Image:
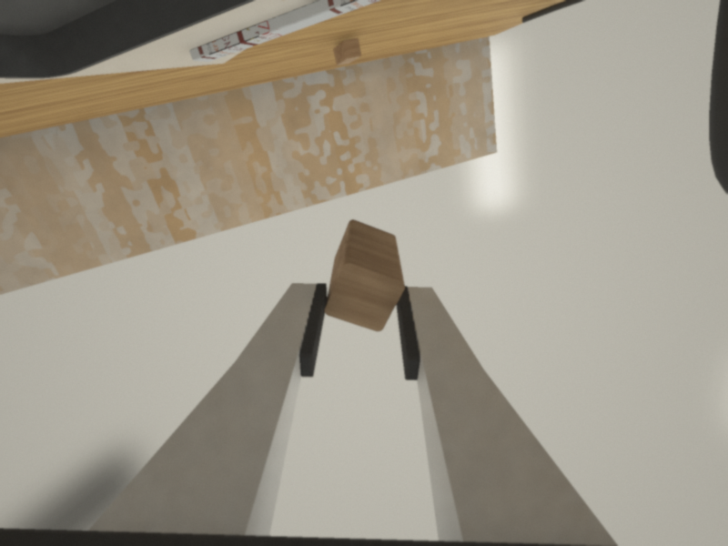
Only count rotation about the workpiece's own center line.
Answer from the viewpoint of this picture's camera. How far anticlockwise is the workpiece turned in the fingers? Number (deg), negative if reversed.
-20
